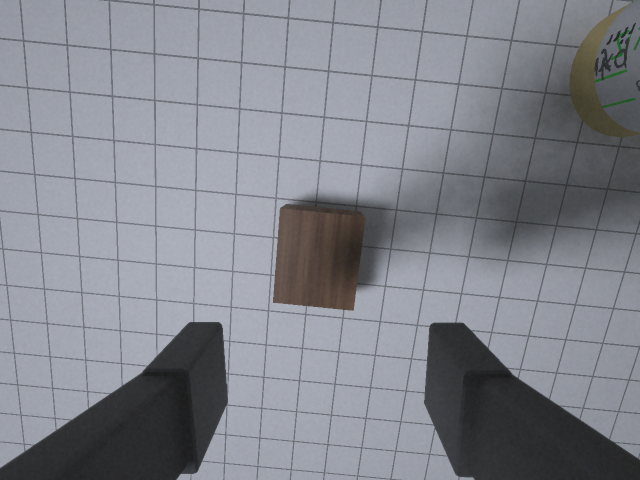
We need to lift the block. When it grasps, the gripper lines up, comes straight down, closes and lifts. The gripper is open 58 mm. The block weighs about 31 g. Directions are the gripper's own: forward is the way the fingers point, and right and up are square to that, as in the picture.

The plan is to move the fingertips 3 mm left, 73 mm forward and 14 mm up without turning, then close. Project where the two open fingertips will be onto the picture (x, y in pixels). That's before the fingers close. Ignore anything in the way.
(262, 255) and (375, 255)

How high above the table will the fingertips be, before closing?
20 mm

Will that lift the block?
Yes.

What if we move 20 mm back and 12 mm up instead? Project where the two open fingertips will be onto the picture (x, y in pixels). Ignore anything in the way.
(194, 368) and (458, 369)

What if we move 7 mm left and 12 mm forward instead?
(217, 342) and (394, 343)

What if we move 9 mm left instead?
(194, 363) and (394, 364)

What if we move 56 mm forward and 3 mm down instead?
(263, 300) and (387, 300)

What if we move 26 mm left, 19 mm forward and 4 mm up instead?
(168, 322) and (333, 323)

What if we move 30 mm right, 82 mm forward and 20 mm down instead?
(327, 310) and (431, 310)

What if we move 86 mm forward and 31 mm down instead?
(275, 324) and (375, 324)

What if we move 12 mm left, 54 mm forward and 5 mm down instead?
(238, 305) and (362, 305)
